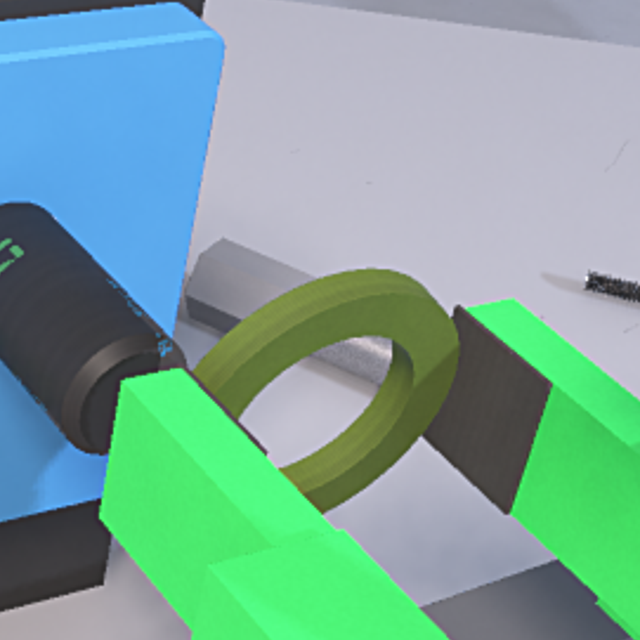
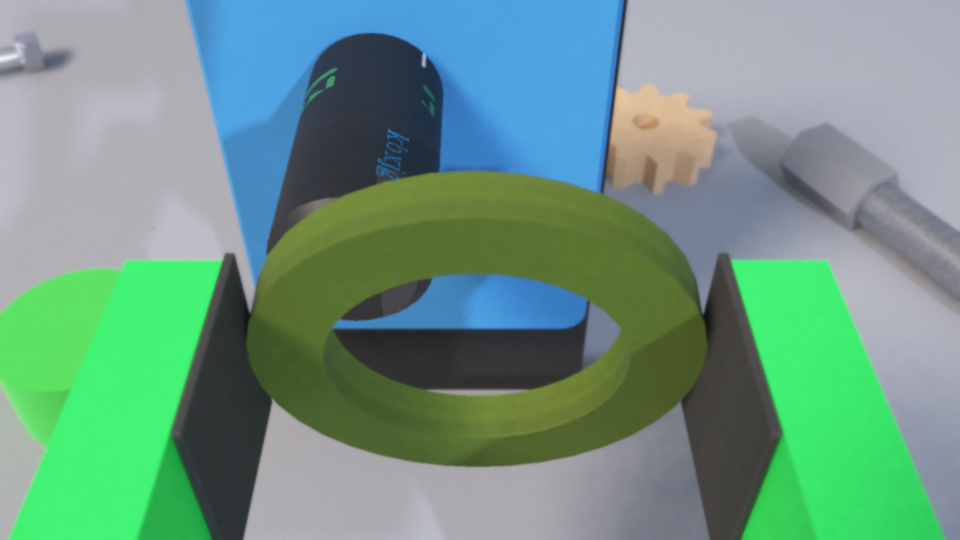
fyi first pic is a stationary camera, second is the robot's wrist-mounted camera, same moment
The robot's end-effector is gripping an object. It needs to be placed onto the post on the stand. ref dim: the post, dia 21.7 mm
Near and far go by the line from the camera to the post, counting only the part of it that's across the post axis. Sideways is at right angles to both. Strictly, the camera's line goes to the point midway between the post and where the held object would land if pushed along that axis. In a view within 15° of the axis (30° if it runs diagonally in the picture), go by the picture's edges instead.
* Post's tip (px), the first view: (131, 402)
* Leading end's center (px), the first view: (299, 394)
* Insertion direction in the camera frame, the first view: [-0.47, -0.57, 0.68]
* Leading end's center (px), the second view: (476, 321)
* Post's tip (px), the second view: (349, 273)
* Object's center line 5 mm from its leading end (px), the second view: (476, 361)
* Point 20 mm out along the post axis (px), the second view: (330, 397)
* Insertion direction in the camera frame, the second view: [0.00, -0.69, 0.73]
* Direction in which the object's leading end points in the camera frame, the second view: [0.00, -0.79, 0.62]
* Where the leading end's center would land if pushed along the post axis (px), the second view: (476, 216)
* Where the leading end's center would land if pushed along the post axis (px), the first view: (234, 330)

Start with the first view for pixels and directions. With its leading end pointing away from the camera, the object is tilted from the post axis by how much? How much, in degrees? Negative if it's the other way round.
-6

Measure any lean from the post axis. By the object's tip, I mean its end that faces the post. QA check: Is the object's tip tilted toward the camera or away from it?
The tip is tilted 6° toward the camera.

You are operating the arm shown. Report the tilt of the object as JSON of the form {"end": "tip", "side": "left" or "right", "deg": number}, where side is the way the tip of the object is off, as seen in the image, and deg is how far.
{"end": "tip", "side": "right", "deg": 6}

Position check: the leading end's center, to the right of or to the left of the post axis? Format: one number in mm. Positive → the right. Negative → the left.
18

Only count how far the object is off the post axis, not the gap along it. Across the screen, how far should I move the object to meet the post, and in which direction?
18 mm to the left

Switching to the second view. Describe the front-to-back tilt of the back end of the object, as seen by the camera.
Leaning away from the camera
